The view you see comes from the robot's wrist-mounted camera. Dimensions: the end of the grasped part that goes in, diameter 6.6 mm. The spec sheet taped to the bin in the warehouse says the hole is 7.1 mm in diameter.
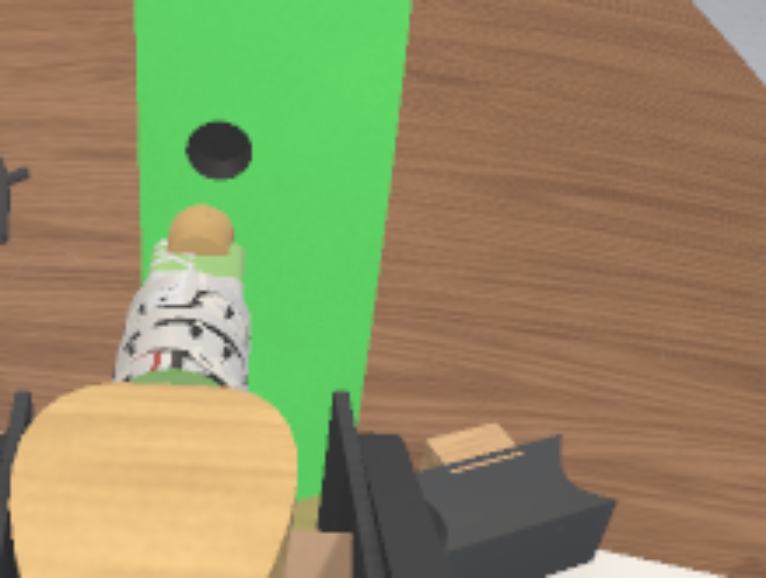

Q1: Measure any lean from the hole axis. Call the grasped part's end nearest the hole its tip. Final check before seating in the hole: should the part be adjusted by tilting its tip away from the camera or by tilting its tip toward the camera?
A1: It should be adjusted by tilting its tip 5° toward the camera.
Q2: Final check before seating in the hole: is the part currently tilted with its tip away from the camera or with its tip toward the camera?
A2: It is tilted with its tip 5° away from the camera.
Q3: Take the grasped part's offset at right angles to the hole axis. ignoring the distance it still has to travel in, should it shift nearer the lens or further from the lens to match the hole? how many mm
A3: nearer the lens, 2.9 mm
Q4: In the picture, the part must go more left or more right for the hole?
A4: More right
